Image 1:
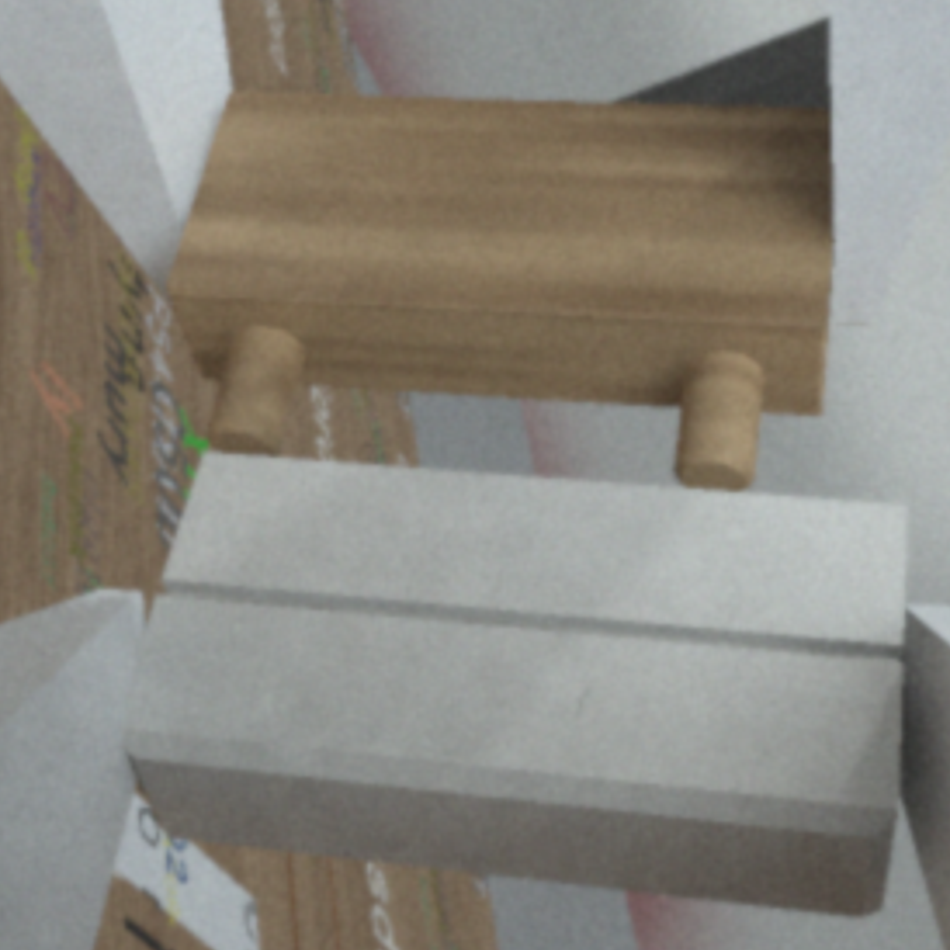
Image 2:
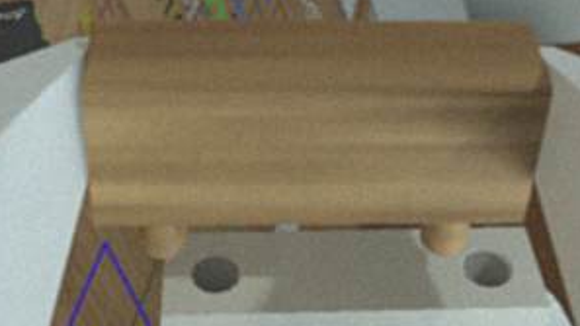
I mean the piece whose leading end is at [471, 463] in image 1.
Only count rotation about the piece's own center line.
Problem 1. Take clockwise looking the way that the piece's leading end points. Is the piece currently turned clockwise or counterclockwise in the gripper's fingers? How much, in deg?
3 degrees counterclockwise
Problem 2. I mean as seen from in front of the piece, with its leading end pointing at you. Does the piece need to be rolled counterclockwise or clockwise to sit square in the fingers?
Counterclockwise
